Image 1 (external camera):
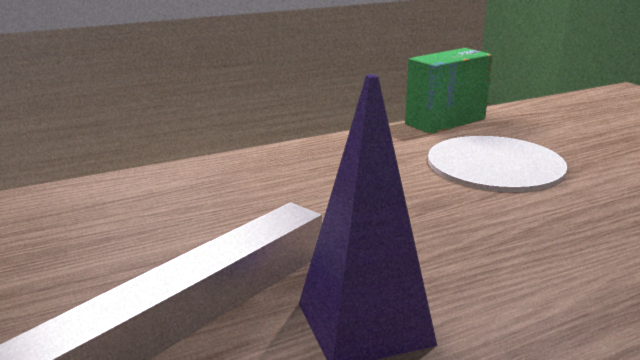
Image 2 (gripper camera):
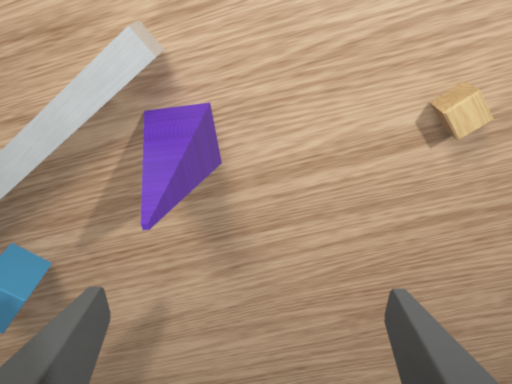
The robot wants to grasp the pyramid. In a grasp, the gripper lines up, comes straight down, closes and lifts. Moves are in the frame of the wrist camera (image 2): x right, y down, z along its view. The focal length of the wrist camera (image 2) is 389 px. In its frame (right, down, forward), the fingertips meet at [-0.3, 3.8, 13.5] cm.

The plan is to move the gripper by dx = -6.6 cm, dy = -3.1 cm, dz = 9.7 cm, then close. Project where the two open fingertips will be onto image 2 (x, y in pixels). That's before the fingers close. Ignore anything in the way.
[58, 204] and [220, 205]

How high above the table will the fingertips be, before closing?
9.4 cm

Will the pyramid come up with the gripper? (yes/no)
yes
